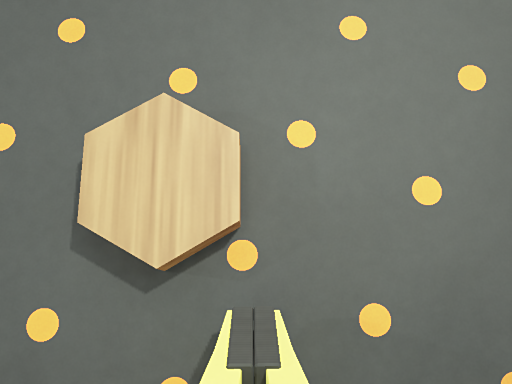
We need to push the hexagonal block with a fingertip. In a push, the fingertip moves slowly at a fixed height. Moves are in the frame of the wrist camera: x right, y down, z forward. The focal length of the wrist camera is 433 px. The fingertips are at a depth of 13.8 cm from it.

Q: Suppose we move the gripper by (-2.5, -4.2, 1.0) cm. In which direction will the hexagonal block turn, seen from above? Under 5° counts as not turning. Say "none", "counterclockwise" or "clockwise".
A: none

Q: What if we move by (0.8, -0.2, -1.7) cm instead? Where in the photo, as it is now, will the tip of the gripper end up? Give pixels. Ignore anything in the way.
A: (282, 354)

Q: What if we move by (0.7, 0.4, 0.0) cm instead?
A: (274, 352)

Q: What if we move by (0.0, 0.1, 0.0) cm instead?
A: (253, 345)
